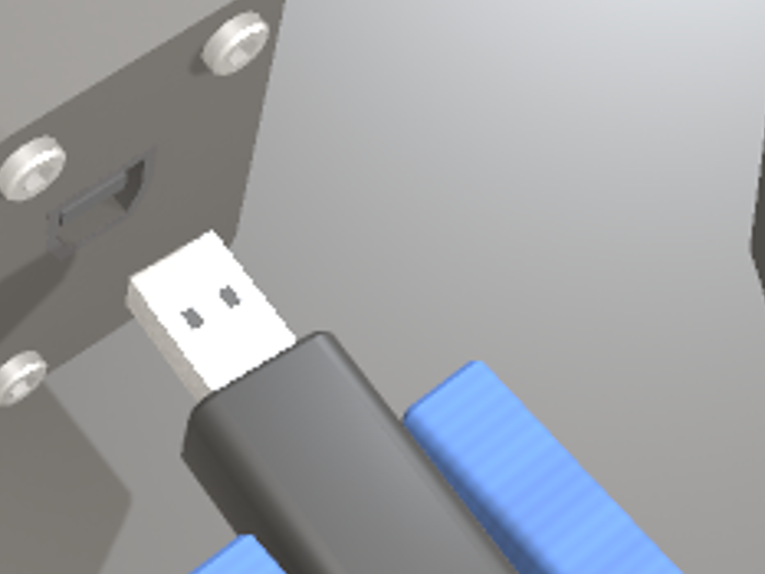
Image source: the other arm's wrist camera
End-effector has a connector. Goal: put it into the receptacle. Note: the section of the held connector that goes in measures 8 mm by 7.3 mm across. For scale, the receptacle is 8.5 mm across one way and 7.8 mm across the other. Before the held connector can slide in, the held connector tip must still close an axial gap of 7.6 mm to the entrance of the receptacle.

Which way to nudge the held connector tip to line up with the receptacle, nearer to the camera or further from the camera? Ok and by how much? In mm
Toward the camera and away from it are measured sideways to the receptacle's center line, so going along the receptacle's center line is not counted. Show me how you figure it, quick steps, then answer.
Tip at x=165, y=274, receptacle at x=100, y=207
Gap along the axis ≈ 7.6 mm
Pushed straight in, it lands at x=109, y=205
Its miss has a component of 4.3 px further from the camera
Scale that way ≈ 4.41 px/mm
Offset = 4.3 / 4.41 = 1.0 mm
=> 1.0 mm nearer

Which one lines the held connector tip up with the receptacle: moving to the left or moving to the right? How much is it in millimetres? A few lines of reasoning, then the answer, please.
Tip at x=165, y=274, receptacle at x=100, y=207
Gap along the axis ≈ 7.6 mm
Pushed straight in, it lands at x=109, y=205
Its miss has a component of 8.1 px to the right
Scale that way ≈ 12.33 px/mm
Offset = 8.1 / 12.33 = 0.7 mm
=> 0.7 mm left

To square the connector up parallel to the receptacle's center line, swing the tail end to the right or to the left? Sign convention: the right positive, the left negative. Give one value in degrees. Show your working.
Tip at x=165, y=274
20 mm back along its center line: x=313, y=471
If it were straight, that would be at x=323, y=464
The difference has a component of 12.4 px to the left
At about 13.04 px/mm, that's 12.4 / 13.04 = 1.0 mm
Its tail end leans asin(1.0 / 20) = 3° that way, so its tip points to the right
=> 3
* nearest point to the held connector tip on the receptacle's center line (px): x=156, y=276
